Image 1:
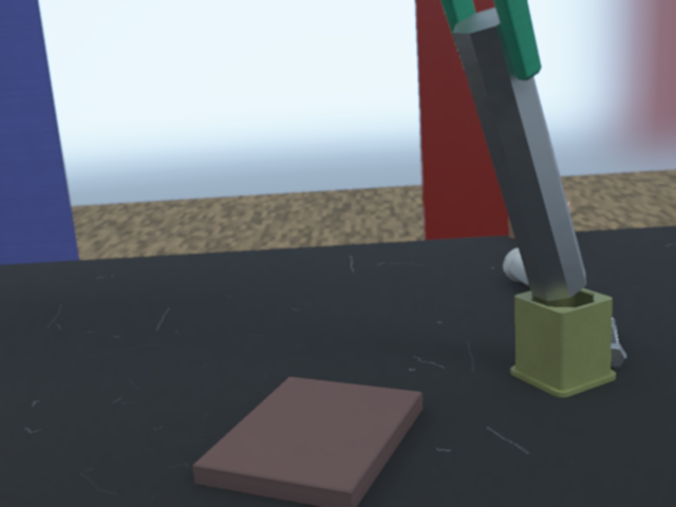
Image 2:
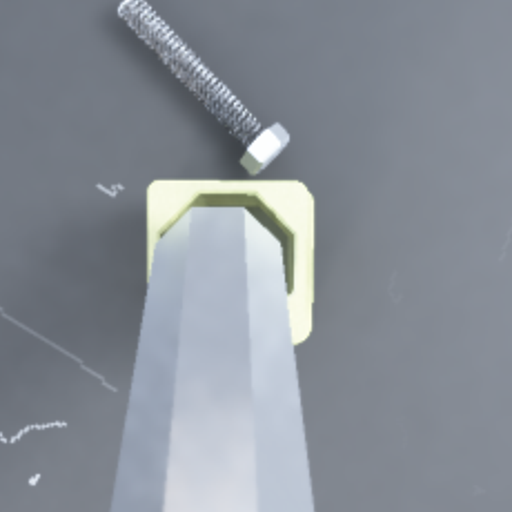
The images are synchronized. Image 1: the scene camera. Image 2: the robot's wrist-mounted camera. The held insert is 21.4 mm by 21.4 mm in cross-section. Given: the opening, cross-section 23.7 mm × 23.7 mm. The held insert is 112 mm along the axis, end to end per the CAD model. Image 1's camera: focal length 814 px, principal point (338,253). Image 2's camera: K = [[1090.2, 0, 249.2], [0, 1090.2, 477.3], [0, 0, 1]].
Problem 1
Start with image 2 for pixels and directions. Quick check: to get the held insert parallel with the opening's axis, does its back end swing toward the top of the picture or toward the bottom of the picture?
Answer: Up
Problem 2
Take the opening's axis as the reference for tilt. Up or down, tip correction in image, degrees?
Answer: Down 21.0°
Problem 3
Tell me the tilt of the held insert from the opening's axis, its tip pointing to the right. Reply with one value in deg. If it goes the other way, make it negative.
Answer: -2.8
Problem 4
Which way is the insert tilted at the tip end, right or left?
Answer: Left
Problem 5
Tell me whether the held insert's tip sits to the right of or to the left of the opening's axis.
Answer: Left
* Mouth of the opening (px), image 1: (562,297)
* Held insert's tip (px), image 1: (558,283)
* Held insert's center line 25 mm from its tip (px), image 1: (544,232)
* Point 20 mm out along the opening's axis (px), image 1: (563,249)
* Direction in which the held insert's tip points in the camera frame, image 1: [0.35, 0.82, 0.45]
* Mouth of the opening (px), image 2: (226,262)
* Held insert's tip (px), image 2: (218,268)
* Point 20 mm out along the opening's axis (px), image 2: (220,260)
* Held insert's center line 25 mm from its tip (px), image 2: (217,326)
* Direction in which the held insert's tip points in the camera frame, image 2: [-0.02, -0.52, 0.85]
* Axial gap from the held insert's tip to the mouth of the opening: 5.5 mm
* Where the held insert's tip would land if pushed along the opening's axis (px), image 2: (220,268)
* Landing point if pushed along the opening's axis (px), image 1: (558,296)
